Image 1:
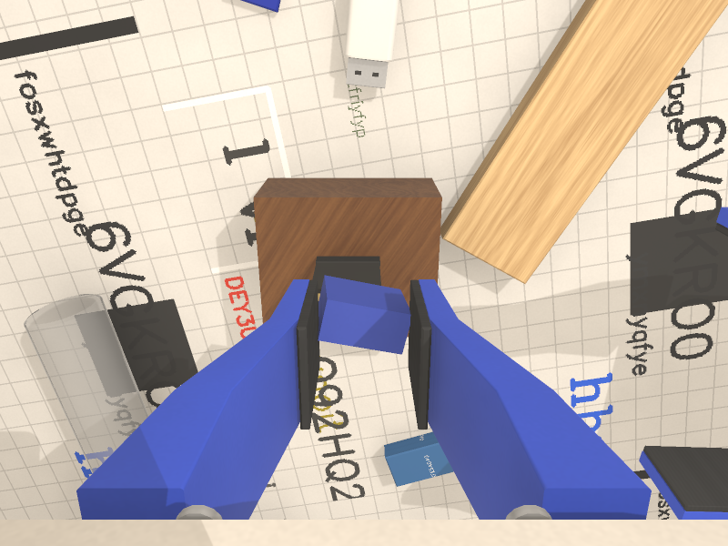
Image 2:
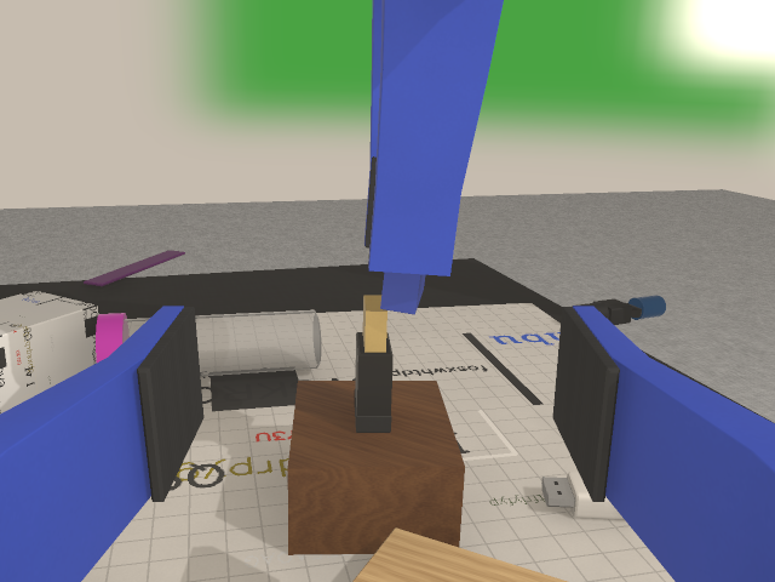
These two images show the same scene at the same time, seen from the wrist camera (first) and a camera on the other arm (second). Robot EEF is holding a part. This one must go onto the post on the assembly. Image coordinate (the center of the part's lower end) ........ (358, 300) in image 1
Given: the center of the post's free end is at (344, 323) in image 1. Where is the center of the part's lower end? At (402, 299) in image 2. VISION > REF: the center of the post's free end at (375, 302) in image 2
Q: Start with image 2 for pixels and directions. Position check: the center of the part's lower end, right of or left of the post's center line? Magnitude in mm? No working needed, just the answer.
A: Right, 9 mm
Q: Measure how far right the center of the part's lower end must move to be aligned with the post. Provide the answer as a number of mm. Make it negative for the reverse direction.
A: -9
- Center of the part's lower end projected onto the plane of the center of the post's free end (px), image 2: (402, 306)
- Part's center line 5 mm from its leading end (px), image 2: (404, 285)
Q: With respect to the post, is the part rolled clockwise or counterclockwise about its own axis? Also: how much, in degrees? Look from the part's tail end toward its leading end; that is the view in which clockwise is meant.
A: Clockwise, 13°
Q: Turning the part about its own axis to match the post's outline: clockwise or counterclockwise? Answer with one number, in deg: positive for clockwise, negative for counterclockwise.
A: -13
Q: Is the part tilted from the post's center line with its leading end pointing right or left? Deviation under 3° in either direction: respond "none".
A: Left
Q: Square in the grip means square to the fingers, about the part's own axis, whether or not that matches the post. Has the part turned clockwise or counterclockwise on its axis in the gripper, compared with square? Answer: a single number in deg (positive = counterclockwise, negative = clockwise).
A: -13
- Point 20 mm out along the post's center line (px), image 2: (376, 242)
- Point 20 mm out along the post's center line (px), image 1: (342, 359)
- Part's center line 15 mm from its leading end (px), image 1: (363, 321)
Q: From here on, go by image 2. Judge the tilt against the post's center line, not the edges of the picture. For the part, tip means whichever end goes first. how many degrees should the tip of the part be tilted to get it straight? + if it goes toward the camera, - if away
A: +5°
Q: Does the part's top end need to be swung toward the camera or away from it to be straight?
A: The top end needs to be swung away from the camera.
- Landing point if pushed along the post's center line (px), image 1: (358, 296)
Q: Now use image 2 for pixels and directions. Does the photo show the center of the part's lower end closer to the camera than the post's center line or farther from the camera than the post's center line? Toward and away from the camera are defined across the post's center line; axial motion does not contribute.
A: Closer
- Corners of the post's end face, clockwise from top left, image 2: (363, 295), (383, 295), (387, 311), (365, 311)
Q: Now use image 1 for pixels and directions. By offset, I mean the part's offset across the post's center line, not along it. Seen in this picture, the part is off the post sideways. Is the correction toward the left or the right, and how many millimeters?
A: Toward the left, 3 mm
